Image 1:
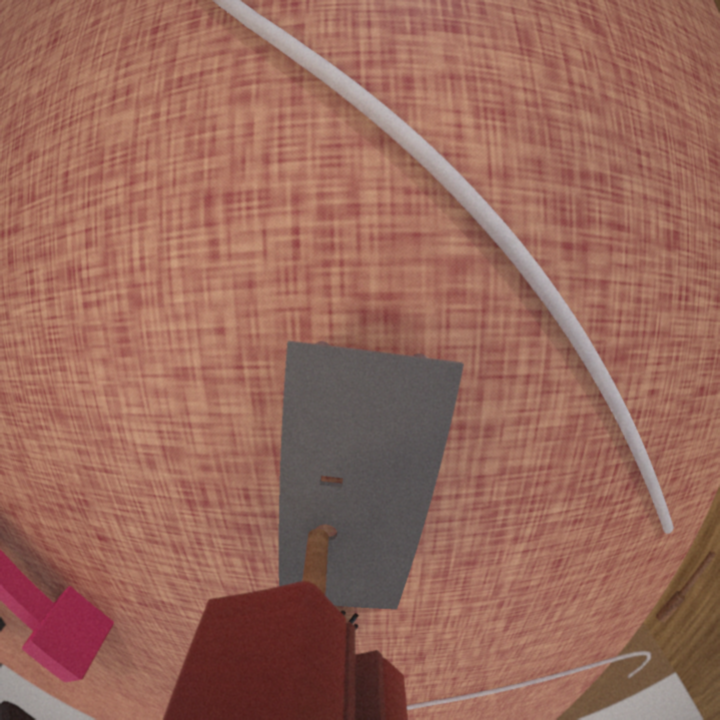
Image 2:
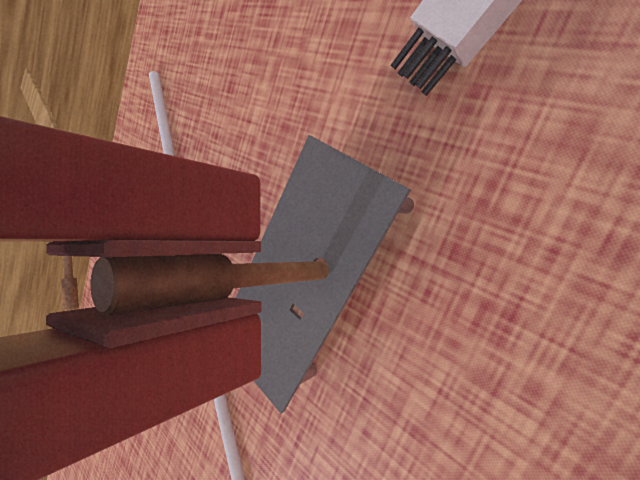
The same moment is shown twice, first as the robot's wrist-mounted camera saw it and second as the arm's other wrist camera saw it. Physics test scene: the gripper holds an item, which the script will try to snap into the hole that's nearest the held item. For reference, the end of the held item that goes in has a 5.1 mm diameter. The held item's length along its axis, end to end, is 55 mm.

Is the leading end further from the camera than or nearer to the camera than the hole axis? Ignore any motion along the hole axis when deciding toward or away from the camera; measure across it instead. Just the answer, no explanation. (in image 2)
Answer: nearer
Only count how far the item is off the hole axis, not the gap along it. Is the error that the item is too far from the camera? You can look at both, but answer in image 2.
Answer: No
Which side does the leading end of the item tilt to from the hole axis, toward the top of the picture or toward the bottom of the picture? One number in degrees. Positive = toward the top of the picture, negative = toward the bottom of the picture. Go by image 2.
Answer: -1.7
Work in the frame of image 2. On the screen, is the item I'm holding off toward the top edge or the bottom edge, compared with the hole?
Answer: bottom
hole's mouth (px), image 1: (325, 533)
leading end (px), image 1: (318, 536)
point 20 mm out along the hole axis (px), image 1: (318, 595)
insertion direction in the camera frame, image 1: [0.00, -0.26, 0.97]
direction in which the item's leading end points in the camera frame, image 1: [-0.03, -0.27, 0.96]
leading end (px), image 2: (321, 270)
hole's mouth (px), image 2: (319, 267)
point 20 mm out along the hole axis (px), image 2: (270, 272)
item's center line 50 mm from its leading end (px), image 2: (136, 282)
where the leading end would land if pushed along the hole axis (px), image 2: (324, 270)
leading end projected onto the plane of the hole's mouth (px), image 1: (318, 532)
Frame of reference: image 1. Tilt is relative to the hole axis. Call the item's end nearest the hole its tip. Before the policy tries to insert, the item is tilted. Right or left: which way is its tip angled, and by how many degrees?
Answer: Left, 1.8 degrees
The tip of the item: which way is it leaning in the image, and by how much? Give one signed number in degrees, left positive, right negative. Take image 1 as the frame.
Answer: 1.8°
